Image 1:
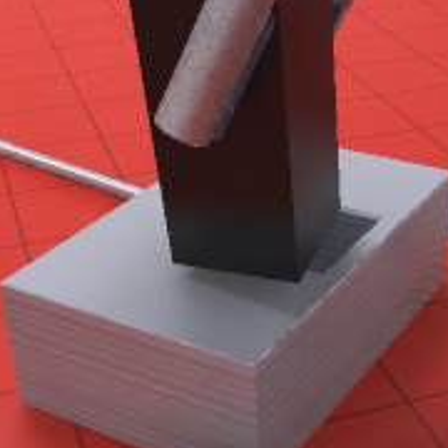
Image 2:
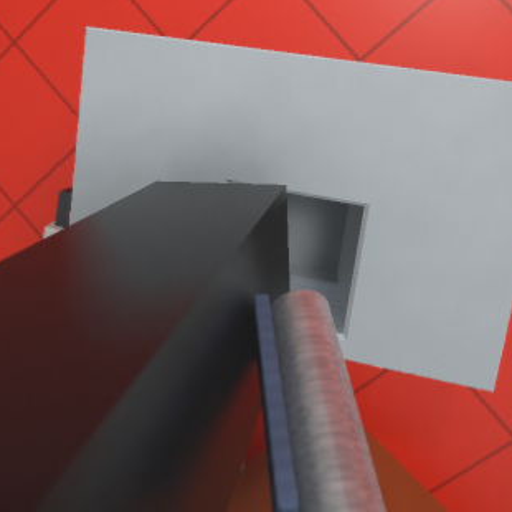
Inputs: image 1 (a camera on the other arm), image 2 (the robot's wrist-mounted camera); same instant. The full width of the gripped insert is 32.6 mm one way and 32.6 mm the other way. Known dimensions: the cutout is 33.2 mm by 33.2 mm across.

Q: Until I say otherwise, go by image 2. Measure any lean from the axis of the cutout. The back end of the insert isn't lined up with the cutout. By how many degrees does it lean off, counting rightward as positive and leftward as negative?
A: -6°
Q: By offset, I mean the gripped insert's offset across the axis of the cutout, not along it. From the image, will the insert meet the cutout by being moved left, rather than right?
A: No
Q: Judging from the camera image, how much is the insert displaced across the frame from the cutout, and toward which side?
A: 15 mm toward the left
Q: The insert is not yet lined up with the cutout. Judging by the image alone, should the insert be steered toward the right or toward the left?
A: Toward the right
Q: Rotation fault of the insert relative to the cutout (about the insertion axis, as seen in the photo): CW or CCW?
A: CCW
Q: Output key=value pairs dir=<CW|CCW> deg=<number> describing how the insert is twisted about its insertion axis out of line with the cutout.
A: dir=CCW deg=10
